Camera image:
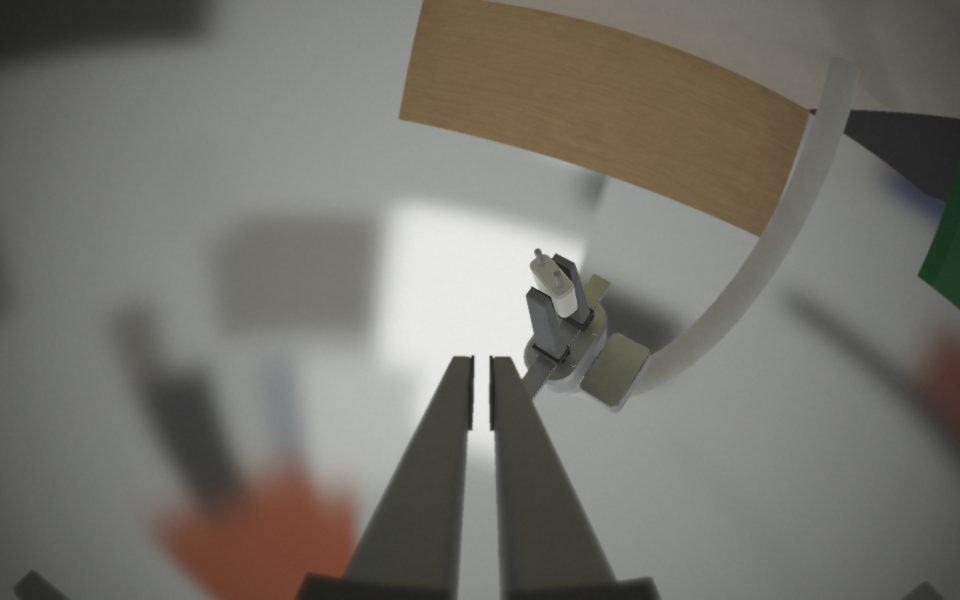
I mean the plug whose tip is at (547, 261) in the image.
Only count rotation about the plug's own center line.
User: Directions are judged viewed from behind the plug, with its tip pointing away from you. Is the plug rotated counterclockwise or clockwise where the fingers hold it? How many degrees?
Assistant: 21° counterclockwise
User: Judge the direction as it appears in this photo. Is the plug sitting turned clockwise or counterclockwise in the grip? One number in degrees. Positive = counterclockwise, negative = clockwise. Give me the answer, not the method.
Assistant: -21
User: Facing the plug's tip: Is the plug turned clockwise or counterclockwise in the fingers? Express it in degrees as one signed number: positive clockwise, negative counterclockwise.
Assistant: +21
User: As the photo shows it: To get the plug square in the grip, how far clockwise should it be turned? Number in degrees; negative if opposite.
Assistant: -21
